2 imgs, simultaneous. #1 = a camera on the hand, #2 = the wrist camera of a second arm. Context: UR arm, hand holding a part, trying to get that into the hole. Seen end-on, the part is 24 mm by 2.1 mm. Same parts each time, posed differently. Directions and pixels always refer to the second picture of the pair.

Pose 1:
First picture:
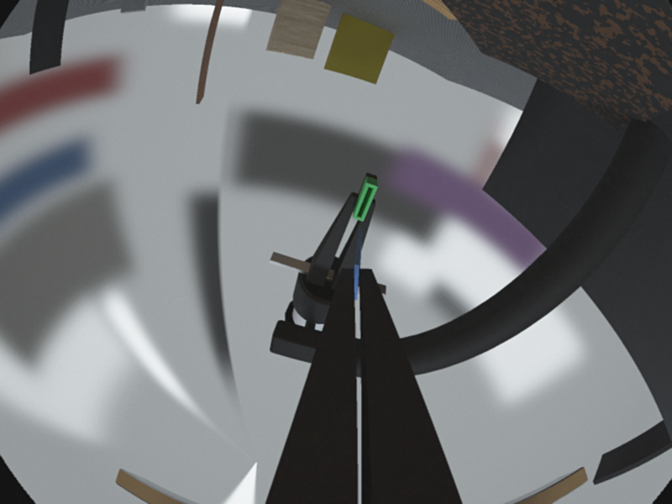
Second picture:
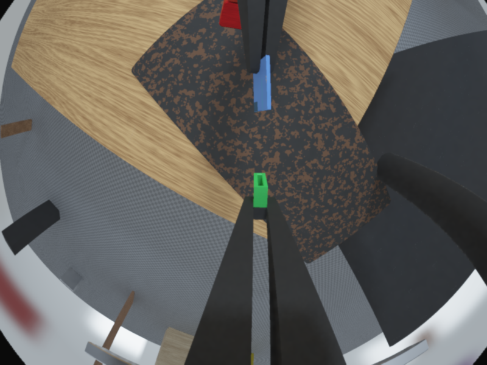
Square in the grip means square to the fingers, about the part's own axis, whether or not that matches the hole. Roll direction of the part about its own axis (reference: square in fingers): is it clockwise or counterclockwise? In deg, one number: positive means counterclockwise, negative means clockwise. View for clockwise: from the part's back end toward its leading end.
0
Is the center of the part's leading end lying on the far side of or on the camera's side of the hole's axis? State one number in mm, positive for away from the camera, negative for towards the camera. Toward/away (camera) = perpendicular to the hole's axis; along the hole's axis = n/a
-6.0
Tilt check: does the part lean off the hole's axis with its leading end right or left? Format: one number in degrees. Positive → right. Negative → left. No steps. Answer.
2
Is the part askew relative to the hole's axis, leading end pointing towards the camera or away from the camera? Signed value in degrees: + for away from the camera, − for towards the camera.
0
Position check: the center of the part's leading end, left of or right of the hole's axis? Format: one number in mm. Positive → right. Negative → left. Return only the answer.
0.2
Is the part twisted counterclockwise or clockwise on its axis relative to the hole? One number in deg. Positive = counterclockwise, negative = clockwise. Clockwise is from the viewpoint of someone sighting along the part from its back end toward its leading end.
18
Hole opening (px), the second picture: (260, 179)
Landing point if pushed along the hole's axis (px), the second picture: (260, 182)
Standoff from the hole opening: 45.7 mm

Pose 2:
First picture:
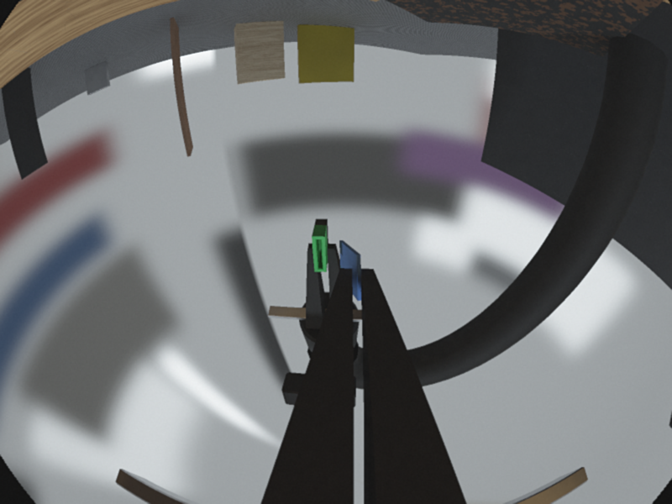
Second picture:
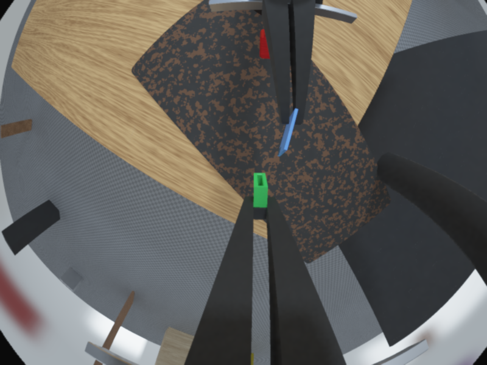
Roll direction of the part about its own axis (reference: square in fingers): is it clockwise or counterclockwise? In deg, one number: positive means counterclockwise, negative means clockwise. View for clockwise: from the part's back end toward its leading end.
3
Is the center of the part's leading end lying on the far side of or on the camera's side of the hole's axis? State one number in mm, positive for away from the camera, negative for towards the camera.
11.6
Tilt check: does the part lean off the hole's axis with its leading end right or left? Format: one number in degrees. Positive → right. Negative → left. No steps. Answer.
-15
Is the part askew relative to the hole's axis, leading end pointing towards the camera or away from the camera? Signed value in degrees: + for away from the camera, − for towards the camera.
-24
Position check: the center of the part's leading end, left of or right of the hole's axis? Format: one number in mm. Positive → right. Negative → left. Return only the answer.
14.5
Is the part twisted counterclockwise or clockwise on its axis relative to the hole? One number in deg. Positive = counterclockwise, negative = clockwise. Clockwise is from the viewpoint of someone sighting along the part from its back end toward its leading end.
0
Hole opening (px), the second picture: (260, 179)
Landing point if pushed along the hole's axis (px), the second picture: (280, 175)
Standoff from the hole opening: 16.5 mm

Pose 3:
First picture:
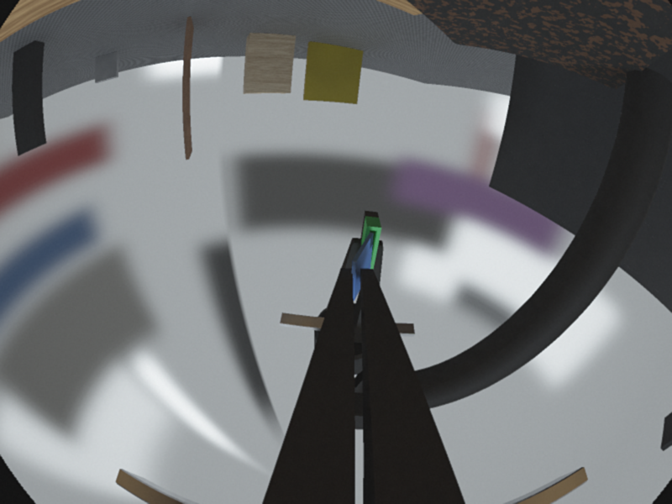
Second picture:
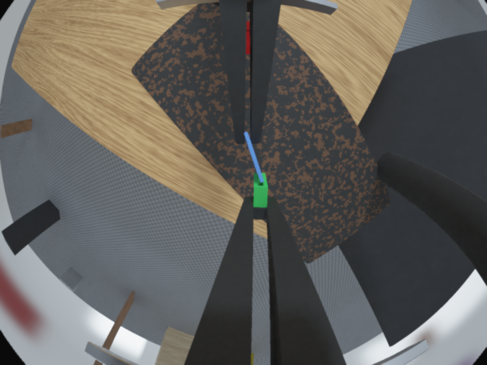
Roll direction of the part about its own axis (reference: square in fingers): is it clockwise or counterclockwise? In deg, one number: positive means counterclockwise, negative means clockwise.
0
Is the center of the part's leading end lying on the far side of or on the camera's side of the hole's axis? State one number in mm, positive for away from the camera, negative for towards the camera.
0.2
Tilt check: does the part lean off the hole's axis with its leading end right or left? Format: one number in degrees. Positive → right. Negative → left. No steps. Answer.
19
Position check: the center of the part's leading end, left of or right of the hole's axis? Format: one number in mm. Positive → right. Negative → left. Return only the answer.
0.0
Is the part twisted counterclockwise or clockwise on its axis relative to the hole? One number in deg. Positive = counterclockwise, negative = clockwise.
5
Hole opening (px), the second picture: (260, 179)
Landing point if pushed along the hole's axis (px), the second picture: (260, 179)
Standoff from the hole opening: 1.5 mm
